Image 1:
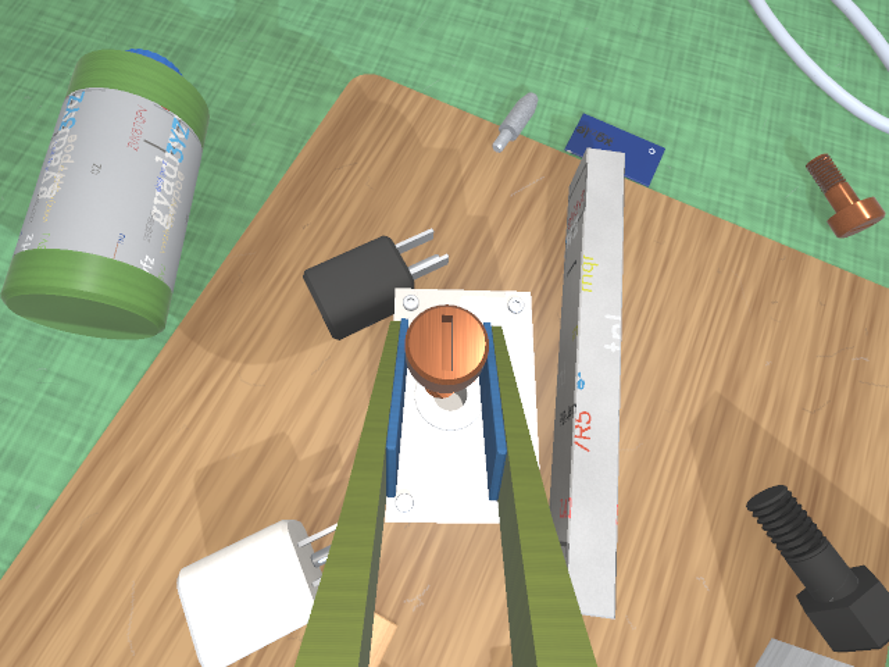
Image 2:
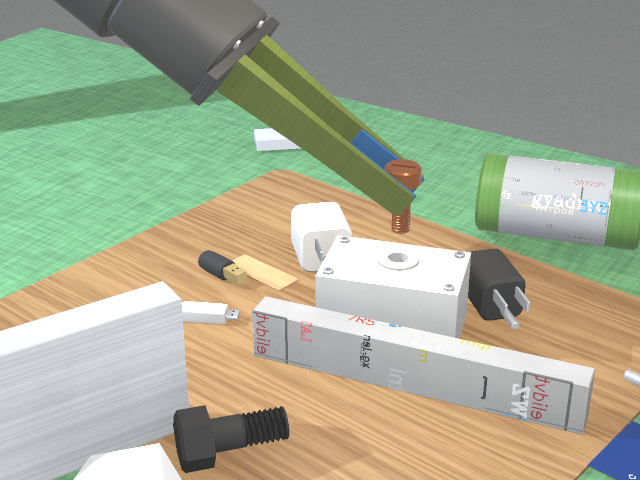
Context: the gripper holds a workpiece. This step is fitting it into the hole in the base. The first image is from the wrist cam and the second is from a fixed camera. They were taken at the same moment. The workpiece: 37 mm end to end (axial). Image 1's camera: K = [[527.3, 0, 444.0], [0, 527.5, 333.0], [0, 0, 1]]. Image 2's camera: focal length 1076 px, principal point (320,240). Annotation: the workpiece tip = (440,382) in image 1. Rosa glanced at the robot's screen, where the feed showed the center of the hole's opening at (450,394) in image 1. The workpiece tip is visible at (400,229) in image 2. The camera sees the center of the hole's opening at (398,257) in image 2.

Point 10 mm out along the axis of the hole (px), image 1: (452,386)
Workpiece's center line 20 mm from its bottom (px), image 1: (443,363)
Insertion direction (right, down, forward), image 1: [-0.05, 0.33, 0.94]
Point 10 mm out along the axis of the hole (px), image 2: (398,241)
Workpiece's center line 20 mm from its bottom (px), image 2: (401,196)
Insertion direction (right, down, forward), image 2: [0.00, 0.88, 0.48]
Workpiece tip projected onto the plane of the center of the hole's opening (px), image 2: (399,254)
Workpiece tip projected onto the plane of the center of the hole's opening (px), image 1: (438,393)
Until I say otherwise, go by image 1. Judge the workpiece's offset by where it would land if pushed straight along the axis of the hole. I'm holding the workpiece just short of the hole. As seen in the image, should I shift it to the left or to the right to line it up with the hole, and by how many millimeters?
To the right, 3.6 mm
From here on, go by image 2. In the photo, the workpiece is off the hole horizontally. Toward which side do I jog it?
The left side
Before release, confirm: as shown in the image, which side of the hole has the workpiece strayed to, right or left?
Right
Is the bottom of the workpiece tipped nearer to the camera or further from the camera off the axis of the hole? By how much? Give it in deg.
0°
